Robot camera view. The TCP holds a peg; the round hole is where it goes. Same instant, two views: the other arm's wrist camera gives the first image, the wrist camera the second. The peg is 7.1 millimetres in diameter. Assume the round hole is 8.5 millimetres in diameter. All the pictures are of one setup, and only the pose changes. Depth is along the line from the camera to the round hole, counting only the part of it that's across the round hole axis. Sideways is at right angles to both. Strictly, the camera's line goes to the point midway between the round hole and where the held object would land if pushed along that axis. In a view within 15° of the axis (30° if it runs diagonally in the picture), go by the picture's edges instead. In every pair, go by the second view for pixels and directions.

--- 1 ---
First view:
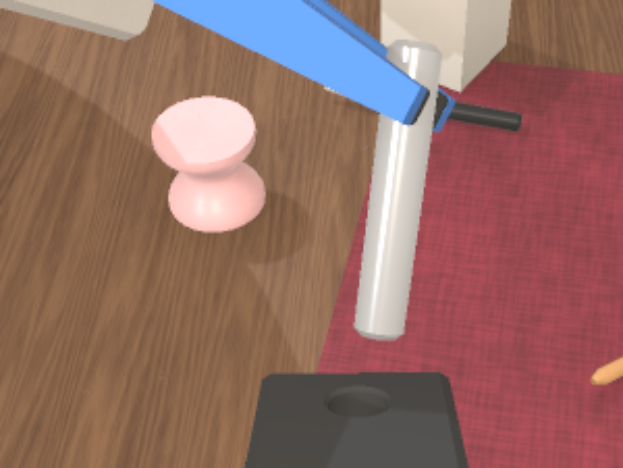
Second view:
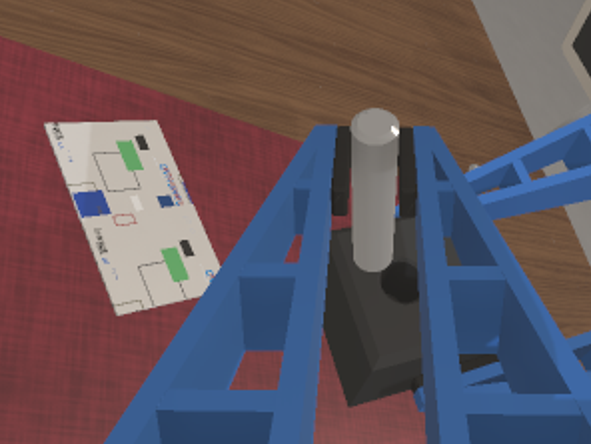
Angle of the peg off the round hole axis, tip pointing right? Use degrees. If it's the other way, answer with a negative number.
13

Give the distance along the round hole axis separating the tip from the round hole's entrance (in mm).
7 mm

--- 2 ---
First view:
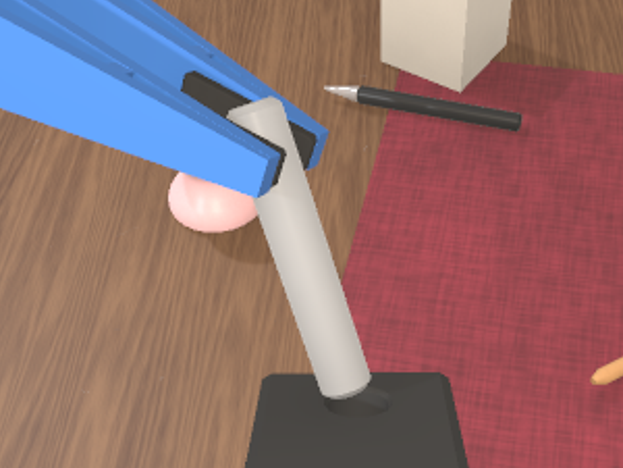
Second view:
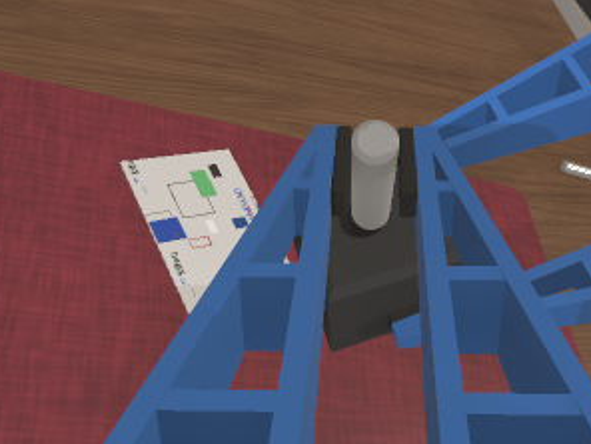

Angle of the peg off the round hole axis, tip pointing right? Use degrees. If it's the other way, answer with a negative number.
-1

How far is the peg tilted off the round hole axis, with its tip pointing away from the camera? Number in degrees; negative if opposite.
18

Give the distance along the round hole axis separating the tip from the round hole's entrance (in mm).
2 mm

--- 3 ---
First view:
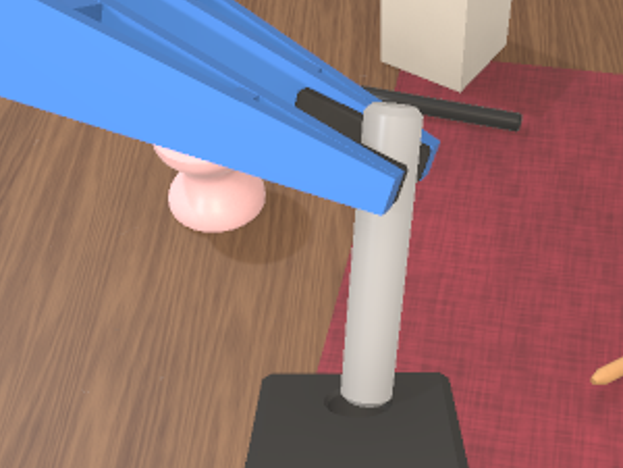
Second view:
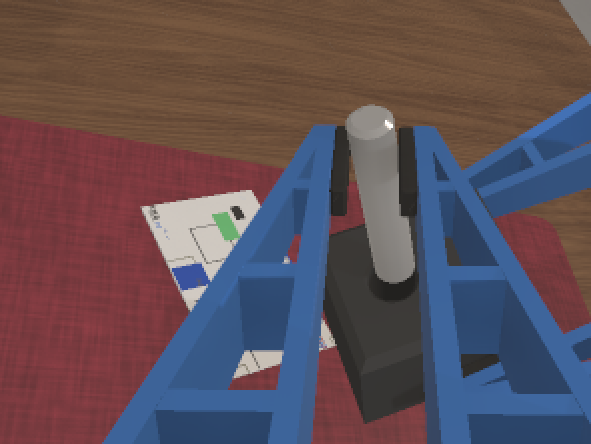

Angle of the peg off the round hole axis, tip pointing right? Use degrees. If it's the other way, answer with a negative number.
5

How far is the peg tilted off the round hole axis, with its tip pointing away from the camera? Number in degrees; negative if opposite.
-4

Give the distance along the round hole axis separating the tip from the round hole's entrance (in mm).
1 mm

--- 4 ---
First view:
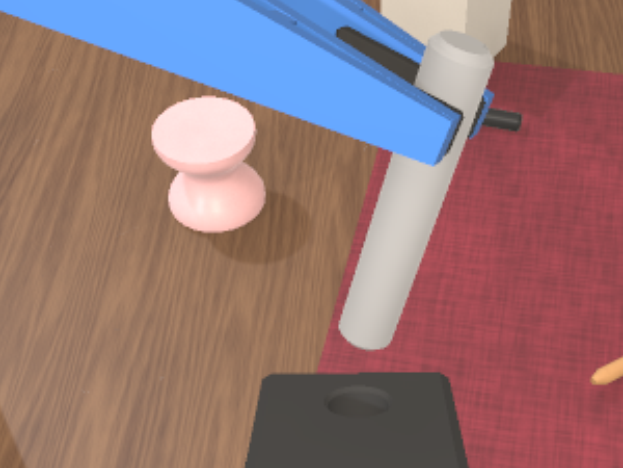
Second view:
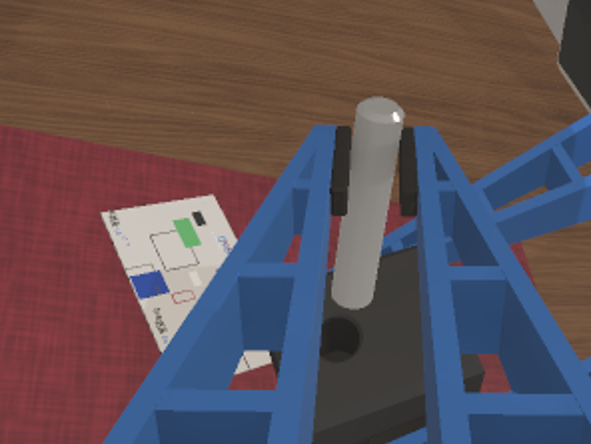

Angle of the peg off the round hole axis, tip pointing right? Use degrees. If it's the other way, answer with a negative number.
-8

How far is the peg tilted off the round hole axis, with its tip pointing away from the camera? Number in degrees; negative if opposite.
-19

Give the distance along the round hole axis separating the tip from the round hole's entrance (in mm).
11 mm
